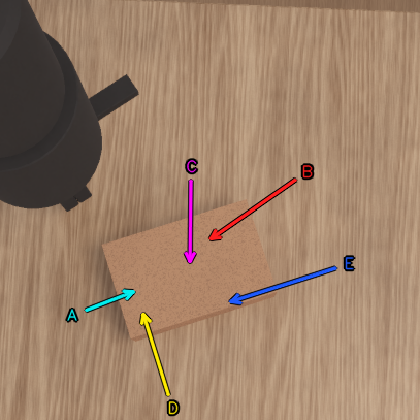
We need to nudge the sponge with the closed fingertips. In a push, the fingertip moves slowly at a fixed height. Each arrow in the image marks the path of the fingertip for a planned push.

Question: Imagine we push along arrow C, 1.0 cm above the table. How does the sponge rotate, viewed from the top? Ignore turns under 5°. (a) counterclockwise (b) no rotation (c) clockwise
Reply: b
